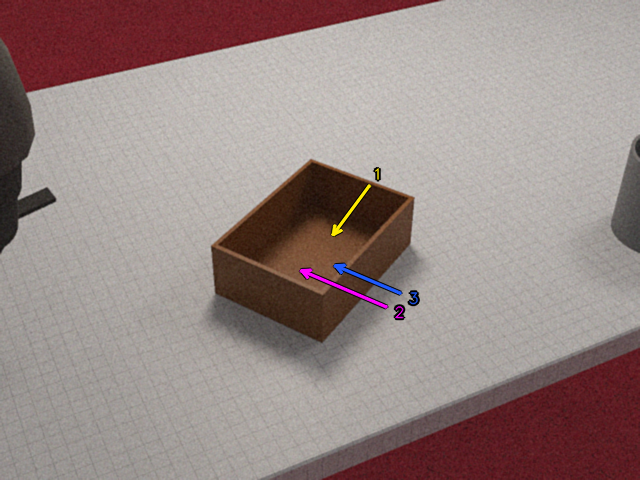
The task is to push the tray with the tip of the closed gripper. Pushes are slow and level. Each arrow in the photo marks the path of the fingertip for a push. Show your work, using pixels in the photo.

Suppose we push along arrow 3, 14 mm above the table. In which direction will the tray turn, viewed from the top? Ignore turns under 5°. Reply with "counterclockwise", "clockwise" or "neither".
Center of mass: [316, 251]
Path: [400, 293] to [335, 265]
Looking along the push, its line passes 2 mm left of the center of mass.
That leaves almost no lever to turn it.
Answer: neither
